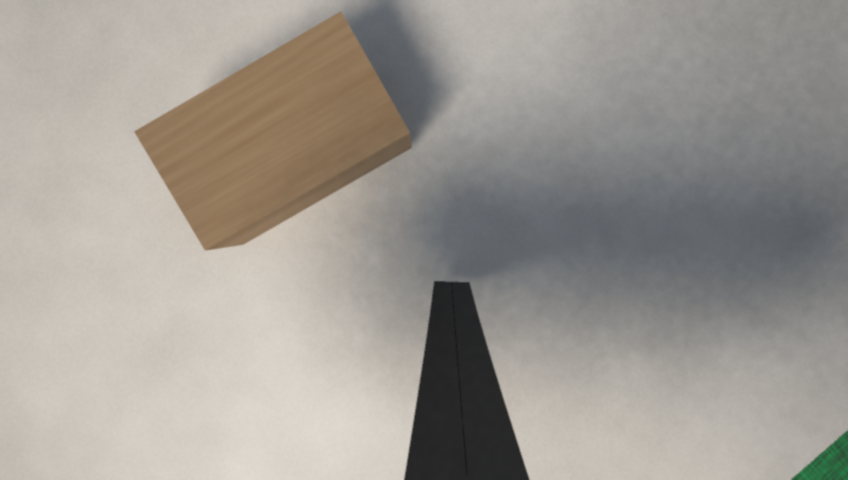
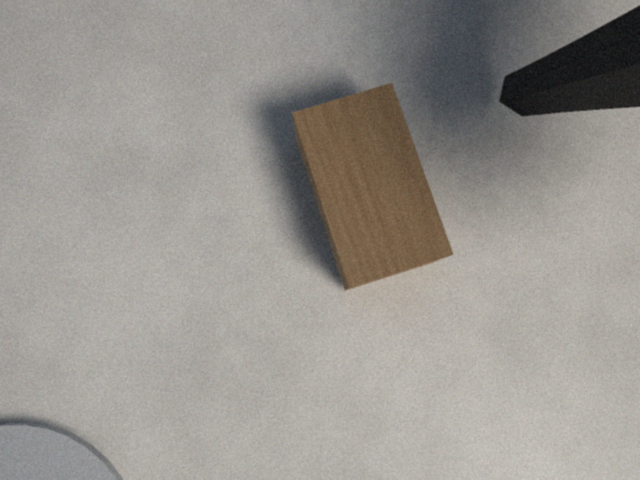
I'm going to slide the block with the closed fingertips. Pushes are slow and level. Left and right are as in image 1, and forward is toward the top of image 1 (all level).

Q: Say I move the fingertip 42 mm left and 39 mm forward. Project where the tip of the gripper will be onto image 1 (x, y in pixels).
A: (310, 164)

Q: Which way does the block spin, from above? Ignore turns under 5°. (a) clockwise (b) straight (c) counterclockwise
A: b

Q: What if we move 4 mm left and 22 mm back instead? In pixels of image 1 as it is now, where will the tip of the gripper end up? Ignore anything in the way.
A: (437, 365)

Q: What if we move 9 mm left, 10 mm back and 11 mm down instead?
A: (419, 321)

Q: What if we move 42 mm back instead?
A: (449, 430)

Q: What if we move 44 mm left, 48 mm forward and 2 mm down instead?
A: (303, 136)

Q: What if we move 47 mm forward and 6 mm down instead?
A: (449, 142)
